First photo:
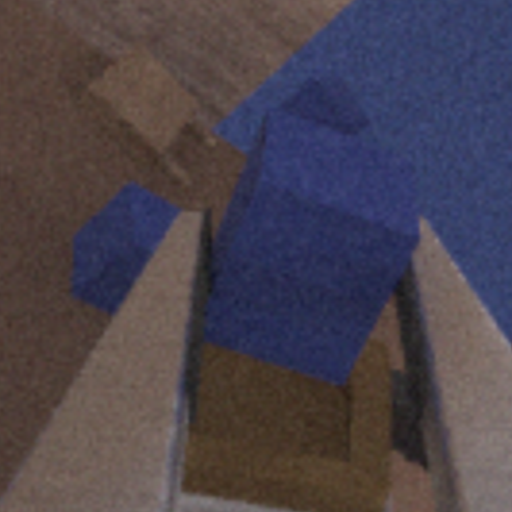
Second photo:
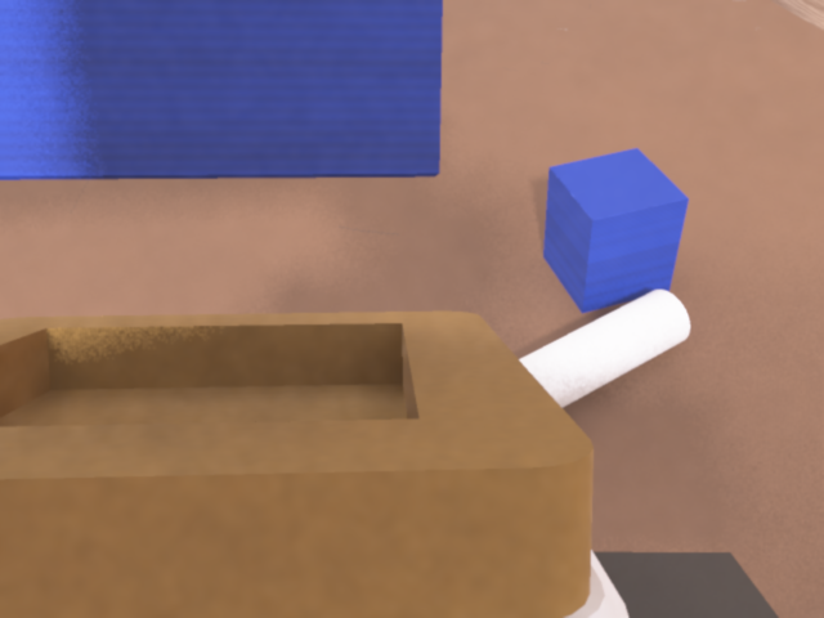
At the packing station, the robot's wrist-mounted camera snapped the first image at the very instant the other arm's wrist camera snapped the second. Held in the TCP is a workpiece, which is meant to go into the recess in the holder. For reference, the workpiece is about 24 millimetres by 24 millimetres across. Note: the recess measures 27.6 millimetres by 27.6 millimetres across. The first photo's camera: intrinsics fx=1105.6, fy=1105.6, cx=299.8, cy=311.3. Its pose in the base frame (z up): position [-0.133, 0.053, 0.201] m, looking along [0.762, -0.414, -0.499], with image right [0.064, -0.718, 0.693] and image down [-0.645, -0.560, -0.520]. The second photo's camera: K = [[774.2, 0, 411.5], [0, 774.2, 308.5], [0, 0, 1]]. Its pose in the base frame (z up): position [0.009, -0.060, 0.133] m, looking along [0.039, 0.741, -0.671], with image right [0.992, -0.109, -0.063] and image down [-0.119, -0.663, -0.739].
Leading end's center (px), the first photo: [272, 317]
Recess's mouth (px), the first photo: [269, 391]
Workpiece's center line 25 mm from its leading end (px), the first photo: [332, 188]
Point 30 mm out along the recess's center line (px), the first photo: [301, 236]
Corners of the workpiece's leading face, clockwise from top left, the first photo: [207, 253], [341, 299], [341, 387], [192, 338]
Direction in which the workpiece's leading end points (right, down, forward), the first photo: [-0.37, 0.76, 0.54]
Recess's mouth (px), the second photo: [180, 360]
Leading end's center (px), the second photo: [221, 146]
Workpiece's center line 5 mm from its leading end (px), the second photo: [215, 59]
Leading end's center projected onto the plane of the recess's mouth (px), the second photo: [229, 354]
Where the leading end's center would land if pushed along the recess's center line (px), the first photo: [259, 379]
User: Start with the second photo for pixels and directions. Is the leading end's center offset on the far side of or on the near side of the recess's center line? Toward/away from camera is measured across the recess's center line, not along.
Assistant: Far side
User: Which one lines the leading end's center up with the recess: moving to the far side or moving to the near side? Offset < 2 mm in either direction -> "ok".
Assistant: ok
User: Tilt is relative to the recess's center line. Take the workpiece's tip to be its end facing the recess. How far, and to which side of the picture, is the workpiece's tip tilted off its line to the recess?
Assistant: 2° to the right
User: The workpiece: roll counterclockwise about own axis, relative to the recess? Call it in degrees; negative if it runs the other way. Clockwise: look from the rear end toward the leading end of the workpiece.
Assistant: +2
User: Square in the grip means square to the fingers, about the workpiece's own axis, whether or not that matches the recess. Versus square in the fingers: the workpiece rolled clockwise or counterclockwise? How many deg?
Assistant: Clockwise, 2 degrees
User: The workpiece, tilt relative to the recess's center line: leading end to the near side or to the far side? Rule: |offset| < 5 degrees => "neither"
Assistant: Far side
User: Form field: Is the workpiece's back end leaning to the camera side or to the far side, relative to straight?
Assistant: The back end leans 11° to the camera side.
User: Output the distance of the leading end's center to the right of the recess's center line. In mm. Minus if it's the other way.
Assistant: +3.0
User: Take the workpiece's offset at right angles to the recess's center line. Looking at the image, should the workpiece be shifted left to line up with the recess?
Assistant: Yes
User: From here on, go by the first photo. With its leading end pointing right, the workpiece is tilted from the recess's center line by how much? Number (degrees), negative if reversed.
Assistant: -11
